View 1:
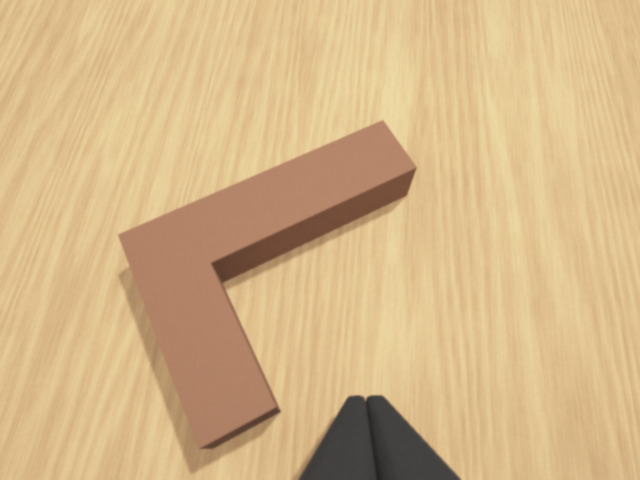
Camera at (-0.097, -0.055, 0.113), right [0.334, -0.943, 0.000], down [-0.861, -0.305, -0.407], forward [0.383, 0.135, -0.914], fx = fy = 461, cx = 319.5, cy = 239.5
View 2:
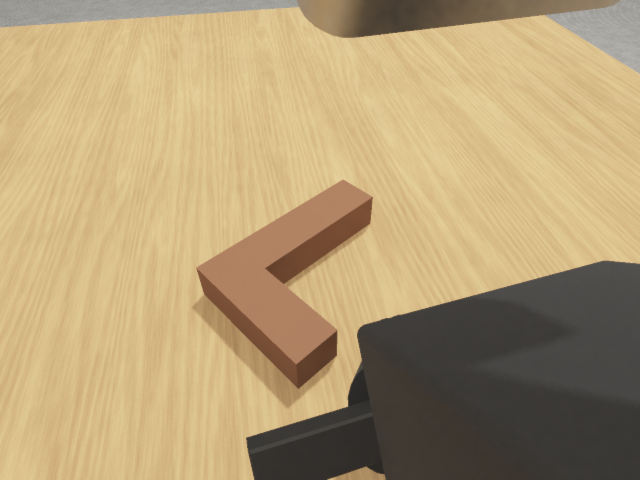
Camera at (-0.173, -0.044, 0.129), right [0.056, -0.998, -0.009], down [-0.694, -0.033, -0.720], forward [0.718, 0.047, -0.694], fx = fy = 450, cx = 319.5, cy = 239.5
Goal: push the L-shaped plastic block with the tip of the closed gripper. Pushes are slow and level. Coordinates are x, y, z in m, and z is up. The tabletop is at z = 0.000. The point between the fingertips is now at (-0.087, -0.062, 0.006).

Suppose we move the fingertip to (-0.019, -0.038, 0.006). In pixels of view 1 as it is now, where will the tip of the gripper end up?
(354, 136)

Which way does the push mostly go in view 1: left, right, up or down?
up

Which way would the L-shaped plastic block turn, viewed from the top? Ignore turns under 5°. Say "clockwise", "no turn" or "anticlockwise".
anticlockwise
